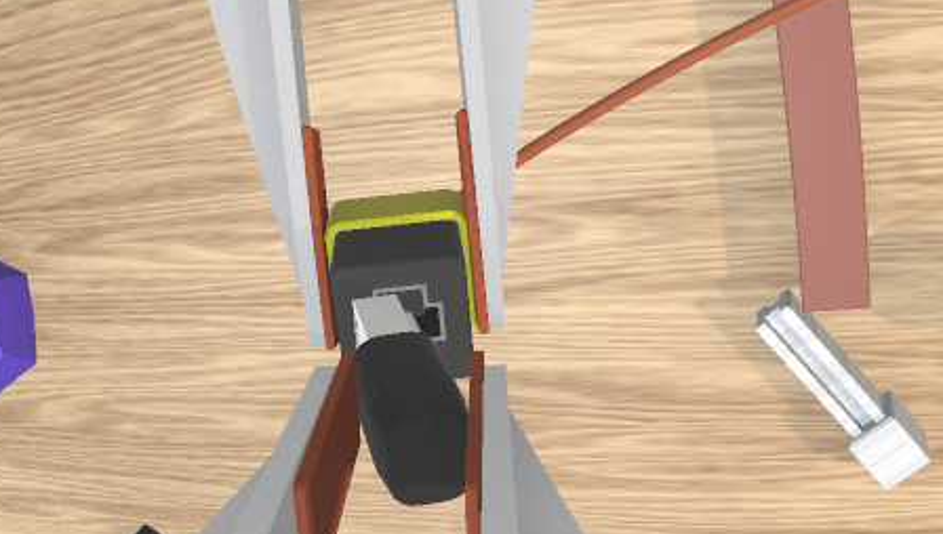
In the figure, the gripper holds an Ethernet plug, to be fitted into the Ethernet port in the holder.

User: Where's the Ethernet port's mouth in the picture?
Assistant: (403, 325)

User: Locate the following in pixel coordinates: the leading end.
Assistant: (376, 330)

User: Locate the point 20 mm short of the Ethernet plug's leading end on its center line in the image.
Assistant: (403, 395)

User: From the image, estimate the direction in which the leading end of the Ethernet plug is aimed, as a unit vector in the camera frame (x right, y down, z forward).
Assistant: [-0.28, -0.41, 0.87]

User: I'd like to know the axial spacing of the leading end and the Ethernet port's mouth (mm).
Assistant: 3.9

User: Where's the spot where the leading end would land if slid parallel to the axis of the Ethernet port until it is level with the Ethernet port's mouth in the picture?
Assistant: (376, 319)

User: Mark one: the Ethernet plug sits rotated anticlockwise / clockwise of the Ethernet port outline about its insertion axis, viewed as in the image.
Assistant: clockwise

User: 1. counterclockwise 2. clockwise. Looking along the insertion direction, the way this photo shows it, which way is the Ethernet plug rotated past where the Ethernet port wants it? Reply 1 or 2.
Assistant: 2

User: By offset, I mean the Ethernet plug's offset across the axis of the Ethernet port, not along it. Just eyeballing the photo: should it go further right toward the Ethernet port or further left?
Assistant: It should go further right.

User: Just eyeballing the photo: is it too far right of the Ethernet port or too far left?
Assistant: It's too far left.

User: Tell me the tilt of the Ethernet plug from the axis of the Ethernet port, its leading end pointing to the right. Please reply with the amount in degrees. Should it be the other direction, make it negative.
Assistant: -11.0

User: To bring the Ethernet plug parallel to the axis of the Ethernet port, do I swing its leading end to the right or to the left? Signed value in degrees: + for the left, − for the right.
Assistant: -11.0

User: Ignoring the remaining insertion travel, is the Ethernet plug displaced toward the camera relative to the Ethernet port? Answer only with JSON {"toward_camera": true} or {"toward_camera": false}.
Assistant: {"toward_camera": true}

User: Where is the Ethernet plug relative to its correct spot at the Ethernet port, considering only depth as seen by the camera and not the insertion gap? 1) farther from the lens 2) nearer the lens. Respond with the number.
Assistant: 2
